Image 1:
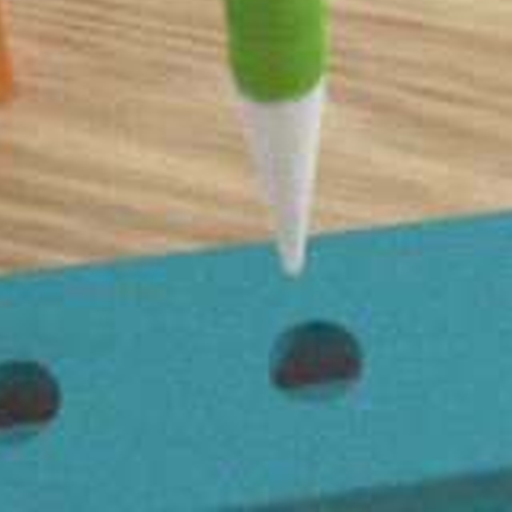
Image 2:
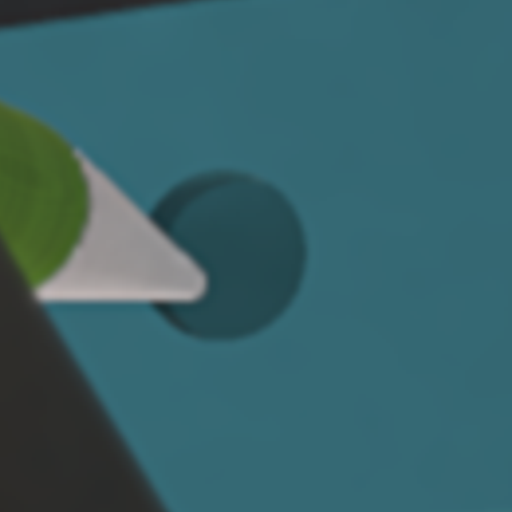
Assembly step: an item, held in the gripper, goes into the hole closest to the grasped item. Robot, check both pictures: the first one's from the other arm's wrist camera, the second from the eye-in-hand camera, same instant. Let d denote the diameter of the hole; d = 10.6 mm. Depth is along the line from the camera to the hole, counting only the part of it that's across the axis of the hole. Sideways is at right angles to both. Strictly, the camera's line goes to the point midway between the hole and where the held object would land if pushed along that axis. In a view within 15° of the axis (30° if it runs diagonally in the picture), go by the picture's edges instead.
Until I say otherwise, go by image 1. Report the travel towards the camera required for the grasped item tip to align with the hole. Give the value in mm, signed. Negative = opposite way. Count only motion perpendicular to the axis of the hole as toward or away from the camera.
3.4
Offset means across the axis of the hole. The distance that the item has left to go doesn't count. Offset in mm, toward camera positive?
-3.4 mm
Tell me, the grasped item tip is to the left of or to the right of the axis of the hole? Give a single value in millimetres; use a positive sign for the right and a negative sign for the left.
-1.8
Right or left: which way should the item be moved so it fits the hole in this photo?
right
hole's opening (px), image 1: x=315, y=361
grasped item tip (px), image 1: x=292, y=266
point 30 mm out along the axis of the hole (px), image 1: x=305, y=196
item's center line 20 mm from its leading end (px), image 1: x=284, y=150
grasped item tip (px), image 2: x=189, y=282
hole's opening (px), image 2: x=221, y=255
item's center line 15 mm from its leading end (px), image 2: x=110, y=250
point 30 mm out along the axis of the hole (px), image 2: x=66, y=187
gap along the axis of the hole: 13.4 mm
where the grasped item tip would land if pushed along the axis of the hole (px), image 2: x=252, y=308
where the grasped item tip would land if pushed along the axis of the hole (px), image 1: x=297, y=336
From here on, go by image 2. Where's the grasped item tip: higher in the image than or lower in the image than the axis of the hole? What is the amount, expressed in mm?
2.2 mm lower
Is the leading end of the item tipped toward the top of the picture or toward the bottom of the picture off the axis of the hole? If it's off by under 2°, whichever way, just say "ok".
ok
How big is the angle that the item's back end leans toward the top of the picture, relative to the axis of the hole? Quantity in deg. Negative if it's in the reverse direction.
0
